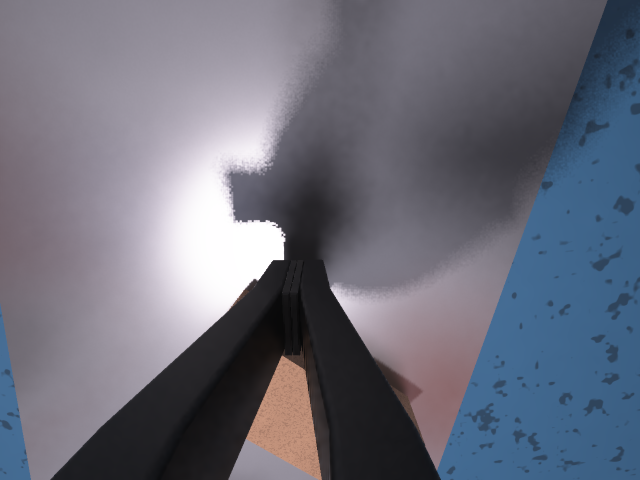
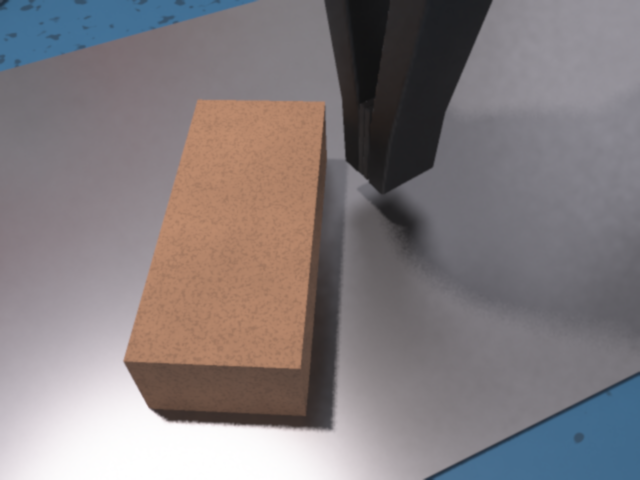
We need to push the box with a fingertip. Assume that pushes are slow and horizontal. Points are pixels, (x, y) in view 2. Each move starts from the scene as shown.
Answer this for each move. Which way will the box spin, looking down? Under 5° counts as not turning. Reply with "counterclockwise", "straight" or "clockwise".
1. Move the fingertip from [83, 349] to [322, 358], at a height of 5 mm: counterclockwise
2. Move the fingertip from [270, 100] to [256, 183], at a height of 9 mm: straight
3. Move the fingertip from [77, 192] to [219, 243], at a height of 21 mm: counterclockwise
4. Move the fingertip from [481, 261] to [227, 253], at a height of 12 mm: clockwise
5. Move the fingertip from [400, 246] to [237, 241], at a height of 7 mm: counterclockwise
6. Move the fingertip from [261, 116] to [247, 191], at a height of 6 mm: straight
